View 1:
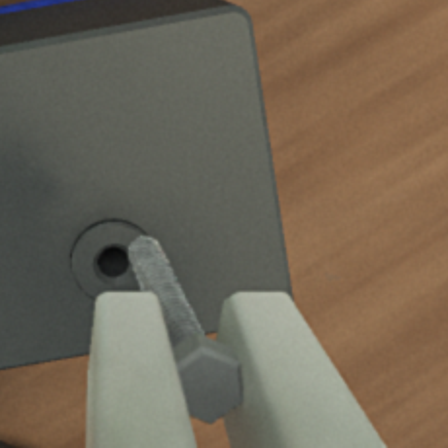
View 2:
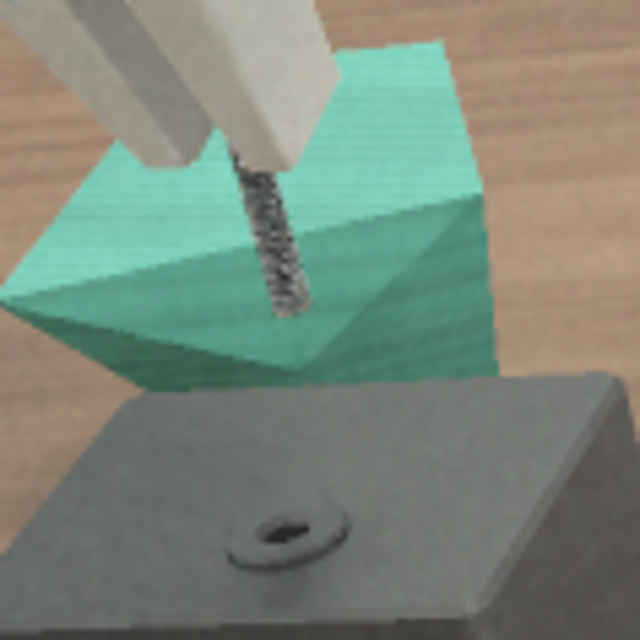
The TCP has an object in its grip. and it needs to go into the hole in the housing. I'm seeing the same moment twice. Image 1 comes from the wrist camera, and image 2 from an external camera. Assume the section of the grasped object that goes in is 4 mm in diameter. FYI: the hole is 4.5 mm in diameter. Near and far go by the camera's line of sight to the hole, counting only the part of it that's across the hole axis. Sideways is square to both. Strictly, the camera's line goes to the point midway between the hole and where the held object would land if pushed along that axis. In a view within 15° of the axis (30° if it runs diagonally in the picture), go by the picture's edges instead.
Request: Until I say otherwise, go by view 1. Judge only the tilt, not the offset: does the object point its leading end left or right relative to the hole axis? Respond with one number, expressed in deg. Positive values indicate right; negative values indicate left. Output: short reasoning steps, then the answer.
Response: Leading end at (144, 251)
20 mm back along its center line: (186, 342)
If it were straight, that would be at (190, 343)
The difference has a component of 3.9 px left
At about 10.71 px/mm, that's 3.9 / 10.71 = 0.4 mm
Its back end leans asin(0.4 / 20) = 1° that way, so its leading end points right
Answer: 1
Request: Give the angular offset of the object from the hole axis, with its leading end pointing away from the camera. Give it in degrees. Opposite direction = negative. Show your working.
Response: Leading end at (144, 251)
20 mm back along its center line: (186, 342)
If it were straight, that would be at (190, 343)
The difference has a component of 2.1 px toward the camera
At about 10.11 px/mm, that's 2.1 / 10.11 = 0.2 mm
Its back end leans asin(0.2 / 20) = 1° that way, so its leading end points away from the camera
Answer: 1
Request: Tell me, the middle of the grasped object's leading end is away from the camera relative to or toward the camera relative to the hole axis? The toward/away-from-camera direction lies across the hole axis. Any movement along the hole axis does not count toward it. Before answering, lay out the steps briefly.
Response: View 1: leading end at (144, 251), hole at (114, 264)
View 2: leading end at (293, 307), hole at (285, 527)
Let g be the gap along the axis, d the offset away from view 1's camera, and s the offset to the right in view 1
s ≈ 4.1 mm
In view 1 it looks -0.1 mm out along the axis: 0.45 g + 0.89 d - 0.03 s = -0.1
In view 2 it looks 20.4 mm out along the axis: 0.9 g - 0.43 d - 0.11 s = 20.4
Solving: g = 18.7 mm, d = -9.4 mm
Answer: Toward
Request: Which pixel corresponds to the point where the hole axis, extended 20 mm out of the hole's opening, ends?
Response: (145, 340)
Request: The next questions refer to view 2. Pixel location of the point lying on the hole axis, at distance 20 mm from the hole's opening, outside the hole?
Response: (235, 346)
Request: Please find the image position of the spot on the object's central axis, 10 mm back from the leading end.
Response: (267, 216)
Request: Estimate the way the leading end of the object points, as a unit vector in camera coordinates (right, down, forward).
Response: [0.21, 0.90, 0.38]
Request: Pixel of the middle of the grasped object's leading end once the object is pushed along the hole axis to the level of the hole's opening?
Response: (338, 475)
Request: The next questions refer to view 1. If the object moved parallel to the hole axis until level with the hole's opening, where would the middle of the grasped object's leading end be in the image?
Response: (115, 194)
